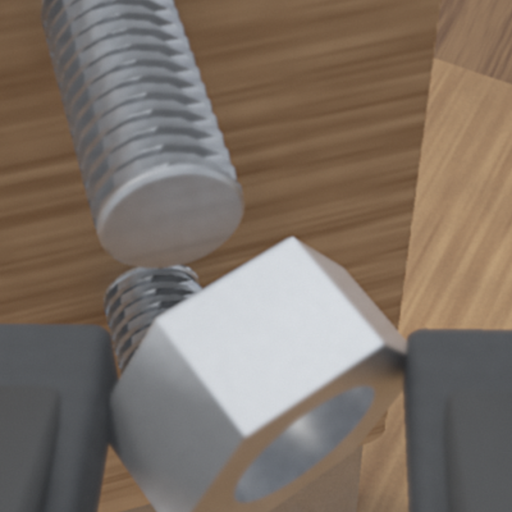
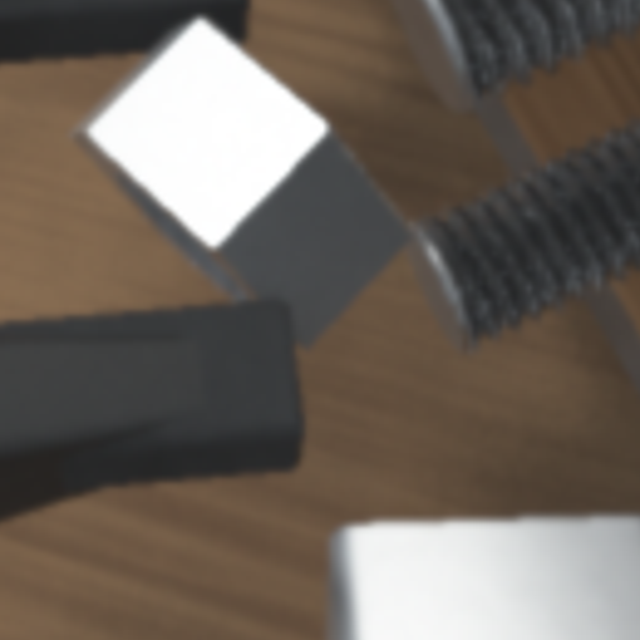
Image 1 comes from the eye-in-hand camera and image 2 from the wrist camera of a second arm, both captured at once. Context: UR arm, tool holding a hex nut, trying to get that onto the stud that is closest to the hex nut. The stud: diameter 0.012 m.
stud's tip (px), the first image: (173,223)
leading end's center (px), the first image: (222,339)
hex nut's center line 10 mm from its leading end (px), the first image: (304,442)
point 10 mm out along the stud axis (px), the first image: (205,326)
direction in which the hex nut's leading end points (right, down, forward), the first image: [-0.61, -0.71, 0.36]
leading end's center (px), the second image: (292,126)
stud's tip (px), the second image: (422,35)
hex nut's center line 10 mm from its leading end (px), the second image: (185,237)
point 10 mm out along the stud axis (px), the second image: (284,97)
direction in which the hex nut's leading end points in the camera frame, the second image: [0.69, -0.69, 0.19]
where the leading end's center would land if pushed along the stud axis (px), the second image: (431,63)
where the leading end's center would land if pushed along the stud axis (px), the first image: (189,236)
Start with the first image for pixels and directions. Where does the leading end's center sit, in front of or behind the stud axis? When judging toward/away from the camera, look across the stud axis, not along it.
behind
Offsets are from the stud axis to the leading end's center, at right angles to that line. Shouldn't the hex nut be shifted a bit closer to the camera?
Yes
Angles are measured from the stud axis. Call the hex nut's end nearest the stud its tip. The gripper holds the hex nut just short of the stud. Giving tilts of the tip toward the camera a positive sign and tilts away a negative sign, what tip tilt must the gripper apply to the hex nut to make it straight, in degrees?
-10°
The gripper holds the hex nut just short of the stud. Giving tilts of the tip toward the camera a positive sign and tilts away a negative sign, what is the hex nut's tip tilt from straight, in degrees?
+10°
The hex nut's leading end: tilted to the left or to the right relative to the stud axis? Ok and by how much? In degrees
left, 19°
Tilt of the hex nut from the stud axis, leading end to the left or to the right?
left
